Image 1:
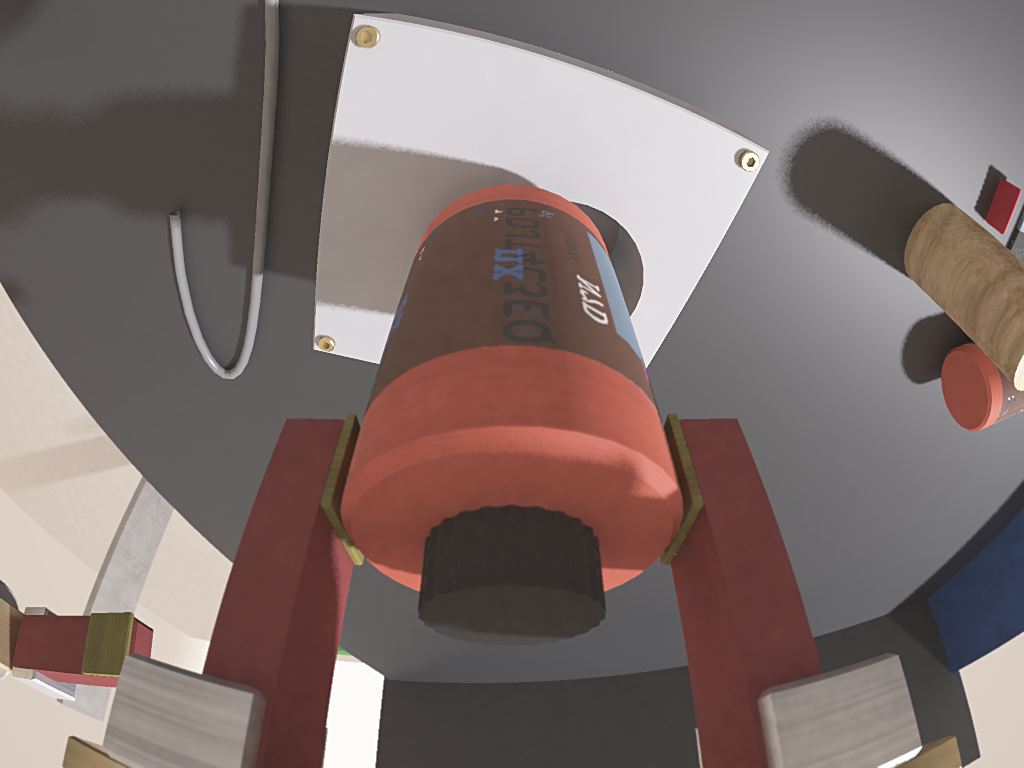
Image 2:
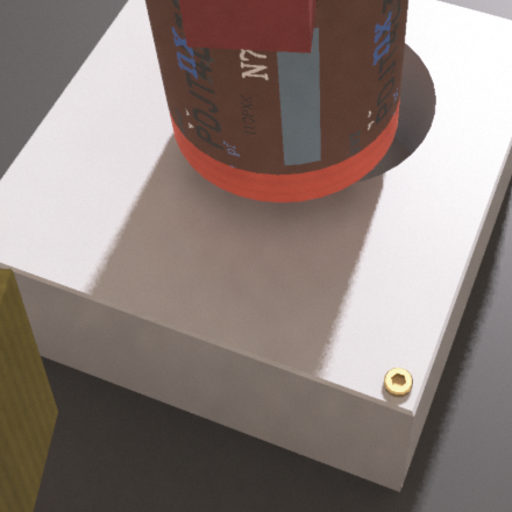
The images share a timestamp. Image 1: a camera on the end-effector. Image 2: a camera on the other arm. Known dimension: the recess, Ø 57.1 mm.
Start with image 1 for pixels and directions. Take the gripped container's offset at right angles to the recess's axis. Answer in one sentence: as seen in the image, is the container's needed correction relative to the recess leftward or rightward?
Its needed correction is rightward.

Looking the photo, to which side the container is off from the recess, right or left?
Left

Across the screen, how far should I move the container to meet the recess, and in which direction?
12 mm to the right

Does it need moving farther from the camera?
Yes.
